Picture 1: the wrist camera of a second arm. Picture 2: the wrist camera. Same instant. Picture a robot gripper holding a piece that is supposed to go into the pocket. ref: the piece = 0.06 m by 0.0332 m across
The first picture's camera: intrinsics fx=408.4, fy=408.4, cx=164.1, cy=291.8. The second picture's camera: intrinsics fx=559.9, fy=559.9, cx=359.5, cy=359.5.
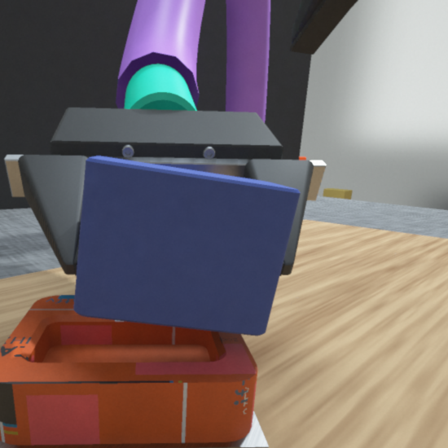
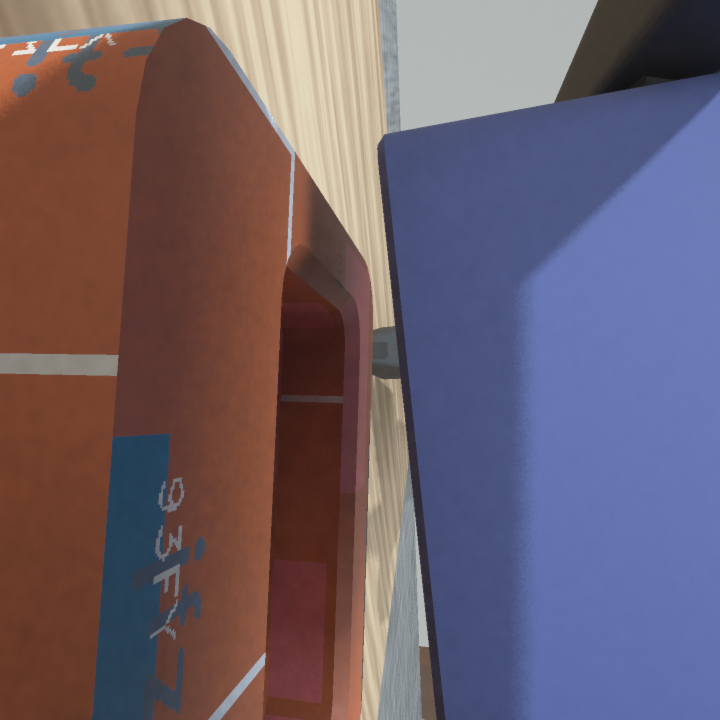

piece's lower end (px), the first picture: (168, 307)
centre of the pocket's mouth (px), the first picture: (126, 335)
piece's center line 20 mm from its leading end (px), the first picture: (177, 249)
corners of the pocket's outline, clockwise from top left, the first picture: (48, 316), (207, 316), (222, 358), (23, 359)
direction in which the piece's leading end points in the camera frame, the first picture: [-0.15, 0.94, 0.32]
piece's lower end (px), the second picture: (419, 427)
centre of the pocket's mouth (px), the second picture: (323, 545)
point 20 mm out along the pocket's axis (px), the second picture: (497, 558)
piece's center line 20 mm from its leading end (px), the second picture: (595, 410)
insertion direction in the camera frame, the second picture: [-0.98, -0.01, 0.19]
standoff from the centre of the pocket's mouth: 10.9 mm
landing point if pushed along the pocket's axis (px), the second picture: (330, 423)
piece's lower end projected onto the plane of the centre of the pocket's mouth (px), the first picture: (167, 336)
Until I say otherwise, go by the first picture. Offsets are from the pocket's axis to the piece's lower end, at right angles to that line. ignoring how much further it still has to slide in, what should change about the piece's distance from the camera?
make it farther
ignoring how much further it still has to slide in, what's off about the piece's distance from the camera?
it's too close
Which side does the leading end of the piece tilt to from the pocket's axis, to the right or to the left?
left
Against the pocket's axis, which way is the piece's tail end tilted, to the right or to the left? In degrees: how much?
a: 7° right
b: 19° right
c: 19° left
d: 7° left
a
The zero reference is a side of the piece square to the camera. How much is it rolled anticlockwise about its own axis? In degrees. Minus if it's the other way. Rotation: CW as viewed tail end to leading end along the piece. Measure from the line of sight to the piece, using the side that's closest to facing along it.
7
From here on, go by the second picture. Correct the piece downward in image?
Yes
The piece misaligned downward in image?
No
